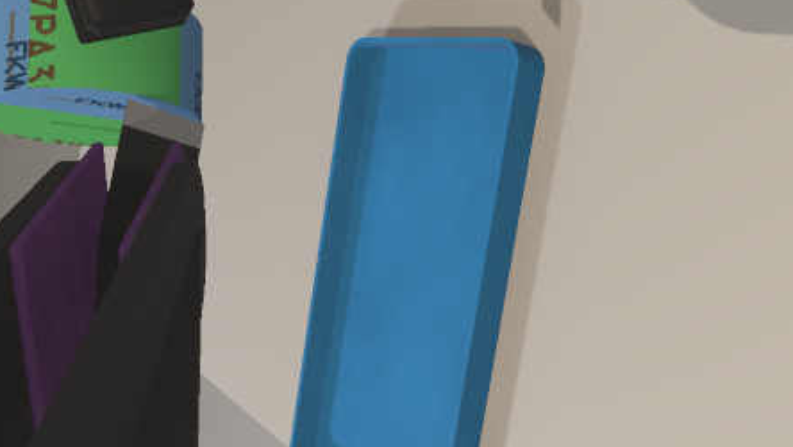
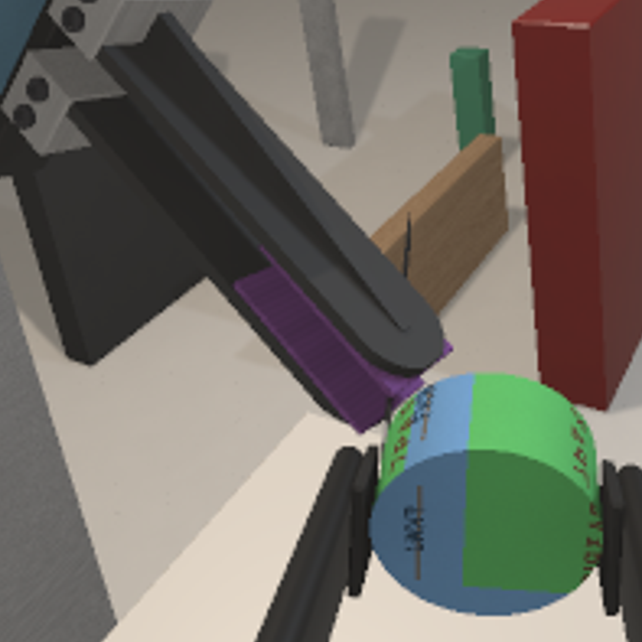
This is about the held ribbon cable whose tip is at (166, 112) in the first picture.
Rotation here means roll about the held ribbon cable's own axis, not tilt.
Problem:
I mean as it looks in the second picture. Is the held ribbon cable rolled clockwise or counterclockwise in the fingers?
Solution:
counterclockwise
